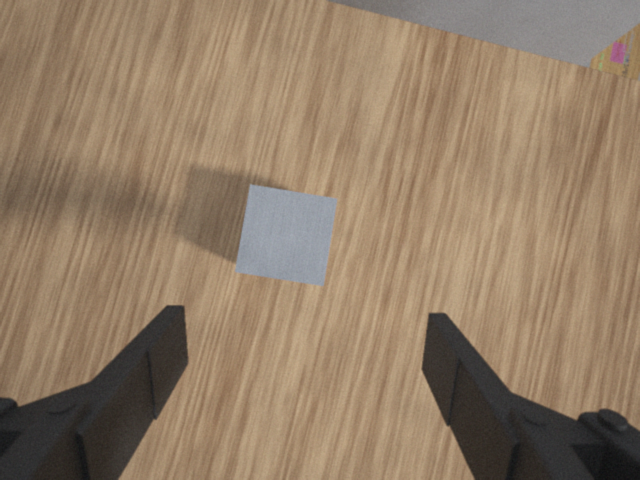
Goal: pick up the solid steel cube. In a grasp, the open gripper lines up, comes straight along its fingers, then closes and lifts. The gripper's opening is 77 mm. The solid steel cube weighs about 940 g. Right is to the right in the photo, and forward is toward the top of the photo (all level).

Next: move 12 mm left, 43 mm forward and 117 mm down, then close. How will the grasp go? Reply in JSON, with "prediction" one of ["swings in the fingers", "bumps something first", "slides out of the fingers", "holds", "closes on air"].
{"prediction": "holds"}

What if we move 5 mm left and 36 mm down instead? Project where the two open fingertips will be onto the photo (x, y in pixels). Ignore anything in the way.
(205, 318) and (387, 323)

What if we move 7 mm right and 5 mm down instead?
(212, 332) and (440, 338)

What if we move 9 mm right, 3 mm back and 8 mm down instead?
(222, 337) and (444, 343)

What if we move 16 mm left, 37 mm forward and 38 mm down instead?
(182, 230) and (359, 236)

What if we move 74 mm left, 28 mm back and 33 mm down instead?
(28, 391) and (221, 396)

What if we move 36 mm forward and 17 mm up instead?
(168, 217) and (439, 226)

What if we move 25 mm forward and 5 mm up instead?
(182, 255) and (428, 263)

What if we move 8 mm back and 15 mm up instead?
(168, 372) and (441, 379)
